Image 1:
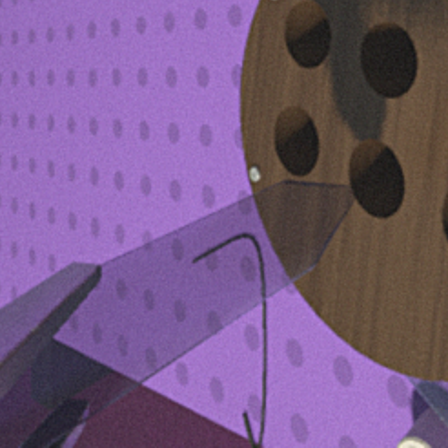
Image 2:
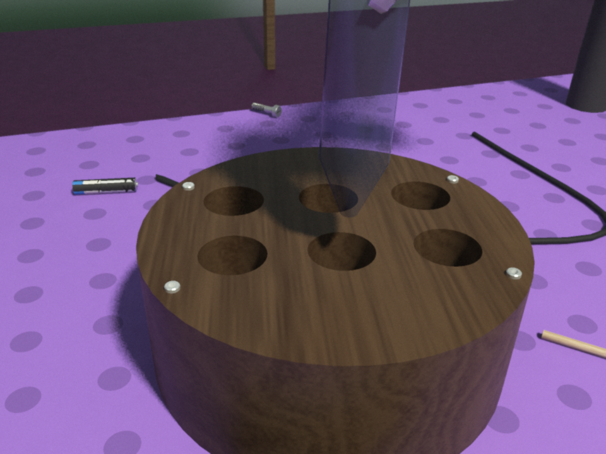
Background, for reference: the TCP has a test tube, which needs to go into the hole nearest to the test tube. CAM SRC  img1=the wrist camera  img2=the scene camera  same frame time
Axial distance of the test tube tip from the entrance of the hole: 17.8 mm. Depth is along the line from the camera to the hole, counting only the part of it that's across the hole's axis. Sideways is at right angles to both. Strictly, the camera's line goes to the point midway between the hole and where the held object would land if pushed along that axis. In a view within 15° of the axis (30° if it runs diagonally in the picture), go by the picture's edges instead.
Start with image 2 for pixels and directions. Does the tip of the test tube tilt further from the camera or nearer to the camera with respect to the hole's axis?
nearer

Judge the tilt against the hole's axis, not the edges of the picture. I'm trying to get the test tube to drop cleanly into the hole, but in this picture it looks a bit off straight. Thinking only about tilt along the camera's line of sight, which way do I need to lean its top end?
Toward the camera

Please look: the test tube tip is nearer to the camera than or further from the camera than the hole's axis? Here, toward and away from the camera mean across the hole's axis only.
further

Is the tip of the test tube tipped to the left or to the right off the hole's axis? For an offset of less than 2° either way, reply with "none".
none

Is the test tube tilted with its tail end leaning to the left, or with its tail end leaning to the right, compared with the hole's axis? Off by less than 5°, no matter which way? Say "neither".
neither
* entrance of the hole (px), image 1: (375, 178)
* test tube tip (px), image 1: (347, 195)
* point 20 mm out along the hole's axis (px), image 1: (338, 199)
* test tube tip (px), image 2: (348, 213)
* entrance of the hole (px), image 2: (341, 250)
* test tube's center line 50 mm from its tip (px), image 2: (359, 97)
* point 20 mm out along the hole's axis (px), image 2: (344, 210)
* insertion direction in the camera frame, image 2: [-0.02, 0.85, 0.53]
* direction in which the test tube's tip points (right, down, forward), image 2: [-0.04, 0.86, 0.51]
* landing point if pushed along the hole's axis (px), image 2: (346, 248)
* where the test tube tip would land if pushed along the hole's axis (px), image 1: (380, 176)

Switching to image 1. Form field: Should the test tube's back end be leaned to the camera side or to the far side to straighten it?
The back end should be leaned 2° to the far side.
